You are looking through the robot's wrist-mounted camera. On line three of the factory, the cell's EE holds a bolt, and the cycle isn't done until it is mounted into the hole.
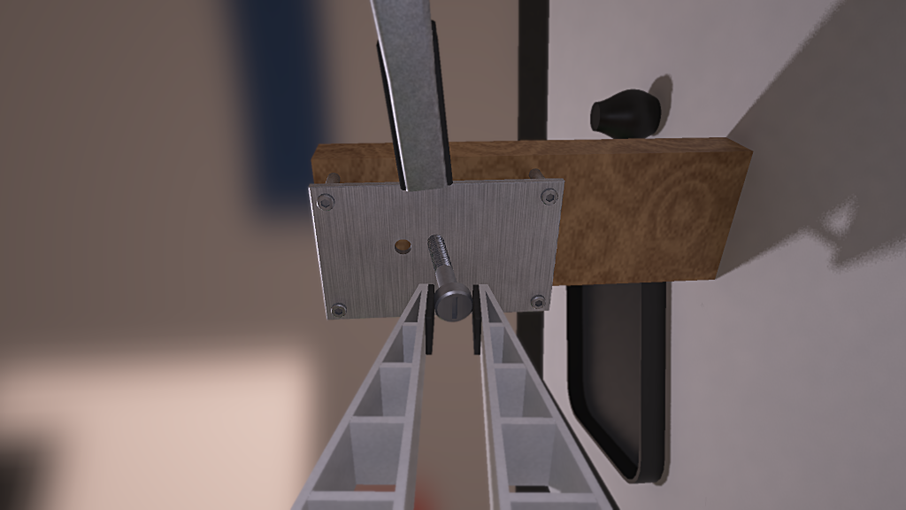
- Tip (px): [435, 241]
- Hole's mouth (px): [403, 246]
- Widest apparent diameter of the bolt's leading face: 17 px
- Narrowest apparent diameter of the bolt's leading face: 14 px
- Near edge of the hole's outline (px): [402, 239]
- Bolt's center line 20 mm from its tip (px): [444, 273]
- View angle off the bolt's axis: 32°
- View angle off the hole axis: 28°
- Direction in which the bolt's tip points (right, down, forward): [-0.18, -0.53, 0.83]
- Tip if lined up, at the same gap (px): [402, 265]
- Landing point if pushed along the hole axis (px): [433, 223]
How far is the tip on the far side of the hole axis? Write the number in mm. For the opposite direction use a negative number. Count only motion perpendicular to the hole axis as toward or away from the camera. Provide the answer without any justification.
-9
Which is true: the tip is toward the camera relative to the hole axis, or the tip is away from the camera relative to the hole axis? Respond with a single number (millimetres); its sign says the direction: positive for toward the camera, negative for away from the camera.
9
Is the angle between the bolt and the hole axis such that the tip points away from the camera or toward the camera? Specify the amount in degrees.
4° toward
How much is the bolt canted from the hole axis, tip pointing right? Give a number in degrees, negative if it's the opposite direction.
-5
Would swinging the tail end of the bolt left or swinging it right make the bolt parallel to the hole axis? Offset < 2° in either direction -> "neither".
Left
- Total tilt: 6°
